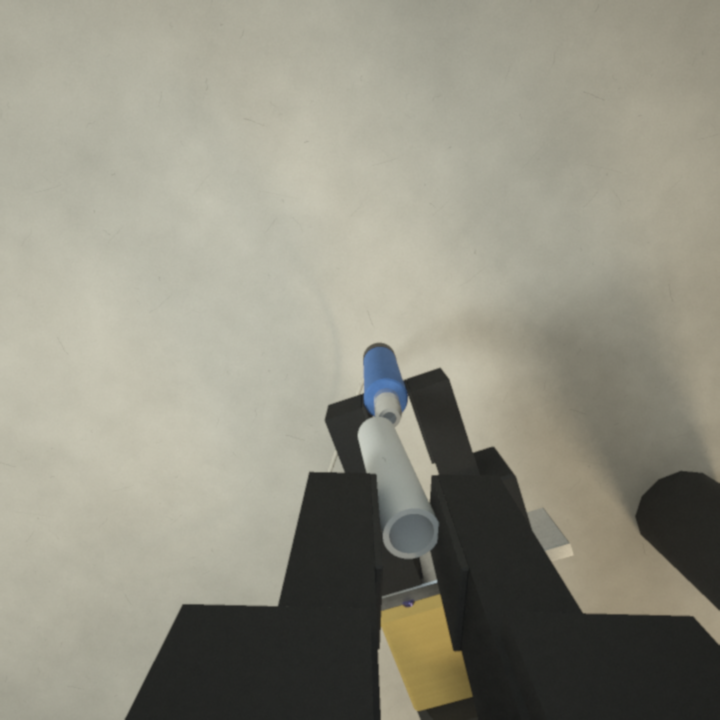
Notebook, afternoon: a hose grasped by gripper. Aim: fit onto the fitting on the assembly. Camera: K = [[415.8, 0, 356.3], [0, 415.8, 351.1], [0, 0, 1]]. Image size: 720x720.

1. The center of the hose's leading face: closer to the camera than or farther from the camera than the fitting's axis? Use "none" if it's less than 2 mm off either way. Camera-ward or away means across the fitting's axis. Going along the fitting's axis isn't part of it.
farther
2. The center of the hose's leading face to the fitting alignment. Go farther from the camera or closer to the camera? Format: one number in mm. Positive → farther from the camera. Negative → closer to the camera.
-3.1
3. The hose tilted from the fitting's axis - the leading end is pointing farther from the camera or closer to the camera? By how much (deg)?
1 degree closer
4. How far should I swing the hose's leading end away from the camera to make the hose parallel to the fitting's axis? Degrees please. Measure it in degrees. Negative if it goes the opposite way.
1
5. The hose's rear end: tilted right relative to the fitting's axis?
yes
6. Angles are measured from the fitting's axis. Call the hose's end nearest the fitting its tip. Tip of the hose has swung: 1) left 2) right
1
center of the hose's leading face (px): (376, 434)
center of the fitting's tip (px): (389, 418)
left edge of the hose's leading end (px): (358, 437)
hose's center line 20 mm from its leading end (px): (388, 468)
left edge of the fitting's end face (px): (378, 419)
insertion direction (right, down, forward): [0.01, -0.24, 0.97]
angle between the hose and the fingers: 7 degrees
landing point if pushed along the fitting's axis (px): (376, 429)
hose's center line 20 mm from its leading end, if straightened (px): (379, 467)
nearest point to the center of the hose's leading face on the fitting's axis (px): (390, 422)
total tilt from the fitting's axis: 7 degrees
